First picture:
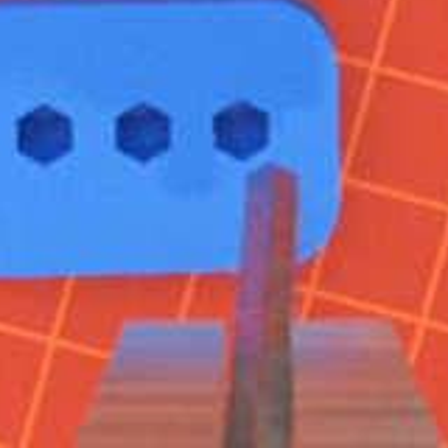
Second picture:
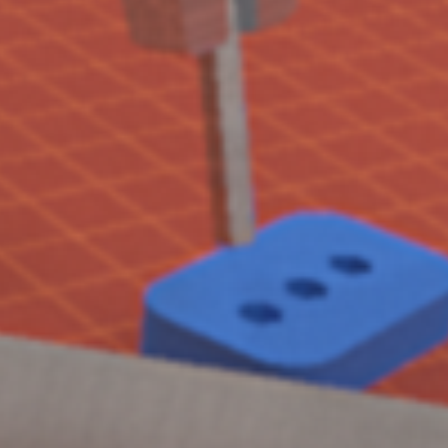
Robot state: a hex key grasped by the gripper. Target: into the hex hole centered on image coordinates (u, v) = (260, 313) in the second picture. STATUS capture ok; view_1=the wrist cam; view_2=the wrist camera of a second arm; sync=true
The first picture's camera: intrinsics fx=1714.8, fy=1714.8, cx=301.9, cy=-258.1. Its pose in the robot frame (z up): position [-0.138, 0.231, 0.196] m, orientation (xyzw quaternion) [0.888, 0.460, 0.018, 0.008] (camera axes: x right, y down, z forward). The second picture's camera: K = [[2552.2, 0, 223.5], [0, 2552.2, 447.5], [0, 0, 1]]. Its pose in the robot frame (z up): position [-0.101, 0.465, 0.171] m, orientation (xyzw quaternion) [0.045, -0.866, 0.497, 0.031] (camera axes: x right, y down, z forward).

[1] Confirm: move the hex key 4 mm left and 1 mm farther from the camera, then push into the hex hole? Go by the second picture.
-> Not yet. That move goes the wrong way. Swing the hex key's rear end 11° right and 10° closer to the camera, pivoting on its tip. Shift the hex key 4 mm right and 1 mm farther from the camera. Then guide it straight in.
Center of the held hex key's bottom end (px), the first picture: [272, 185]
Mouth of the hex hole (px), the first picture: [241, 130]
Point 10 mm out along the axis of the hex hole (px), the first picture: [240, 160]
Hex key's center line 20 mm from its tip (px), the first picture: [264, 325]
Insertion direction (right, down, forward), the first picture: [-0.02, -0.03, 1.00]
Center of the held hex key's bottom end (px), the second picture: [235, 243]
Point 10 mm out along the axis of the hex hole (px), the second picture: [269, 234]
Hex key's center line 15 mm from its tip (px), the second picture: [224, 111]
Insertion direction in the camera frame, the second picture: [-0.10, 0.86, 0.50]
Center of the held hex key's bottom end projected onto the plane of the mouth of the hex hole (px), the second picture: [227, 312]
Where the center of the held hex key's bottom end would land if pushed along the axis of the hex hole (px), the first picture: [271, 157]
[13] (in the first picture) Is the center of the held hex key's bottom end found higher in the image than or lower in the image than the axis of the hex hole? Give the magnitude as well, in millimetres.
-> 3 mm lower
